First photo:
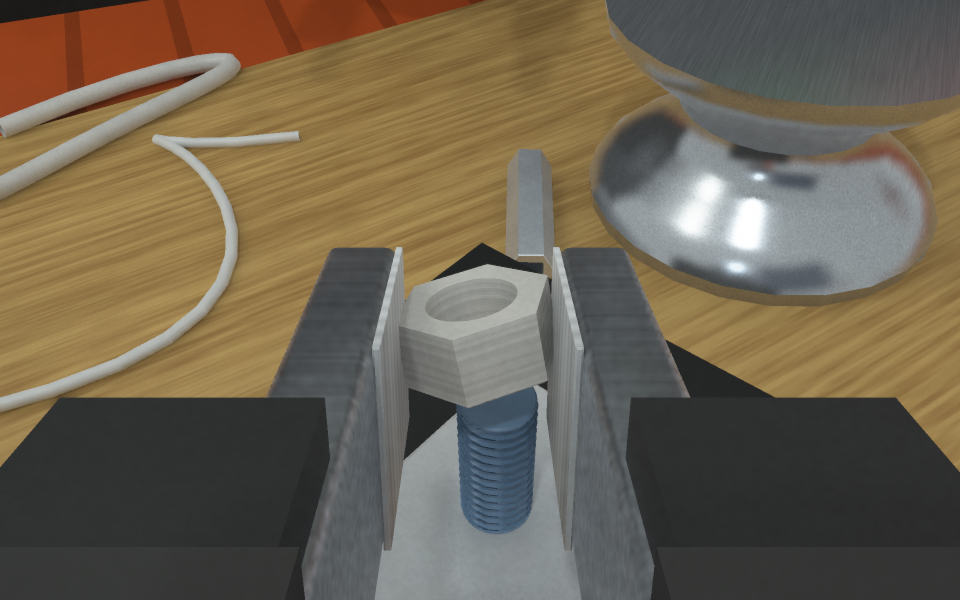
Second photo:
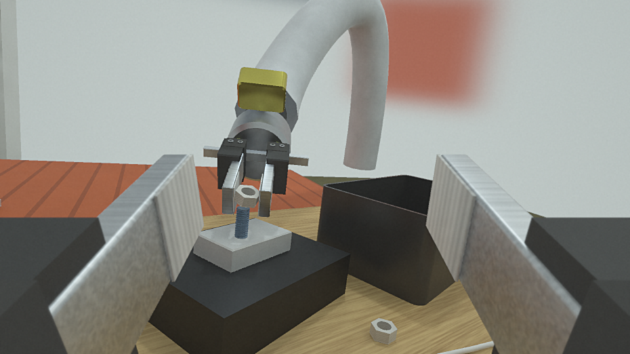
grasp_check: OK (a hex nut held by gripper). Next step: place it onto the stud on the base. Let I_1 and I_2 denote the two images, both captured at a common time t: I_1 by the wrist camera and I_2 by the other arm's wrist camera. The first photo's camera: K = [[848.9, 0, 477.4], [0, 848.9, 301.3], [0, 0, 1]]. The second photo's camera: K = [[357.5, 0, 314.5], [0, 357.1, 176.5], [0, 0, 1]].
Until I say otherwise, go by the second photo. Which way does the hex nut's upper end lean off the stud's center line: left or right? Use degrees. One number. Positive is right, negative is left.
+8
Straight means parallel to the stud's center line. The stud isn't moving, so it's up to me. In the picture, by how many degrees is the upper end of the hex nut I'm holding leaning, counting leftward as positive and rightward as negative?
-8°
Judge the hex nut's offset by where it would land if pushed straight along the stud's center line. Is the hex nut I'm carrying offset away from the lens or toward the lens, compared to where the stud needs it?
It's offset toward the lens.
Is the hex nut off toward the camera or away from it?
toward
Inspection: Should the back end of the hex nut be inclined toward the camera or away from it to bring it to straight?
The back end should be inclined 18° away from the camera.
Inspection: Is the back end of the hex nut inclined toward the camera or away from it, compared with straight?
The back end is inclined 18° toward the camera.
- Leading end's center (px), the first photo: (485, 364)
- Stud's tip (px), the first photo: (497, 398)
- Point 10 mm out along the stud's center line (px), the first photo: (497, 339)
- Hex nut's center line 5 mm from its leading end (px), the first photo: (477, 326)
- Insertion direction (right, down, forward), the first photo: [0.01, 0.73, 0.68]
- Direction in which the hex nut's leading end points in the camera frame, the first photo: [0.18, 0.89, 0.42]
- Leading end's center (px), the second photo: (245, 201)
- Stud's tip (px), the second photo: (243, 207)
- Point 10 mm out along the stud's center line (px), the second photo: (244, 194)
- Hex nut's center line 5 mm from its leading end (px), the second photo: (247, 195)
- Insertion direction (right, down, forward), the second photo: [-0.12, 0.98, 0.18]
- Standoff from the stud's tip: 5.3 mm
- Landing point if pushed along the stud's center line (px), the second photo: (245, 208)
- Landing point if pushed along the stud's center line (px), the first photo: (485, 394)
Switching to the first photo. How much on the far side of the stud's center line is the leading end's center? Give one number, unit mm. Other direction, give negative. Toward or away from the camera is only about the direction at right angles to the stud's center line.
+0.6
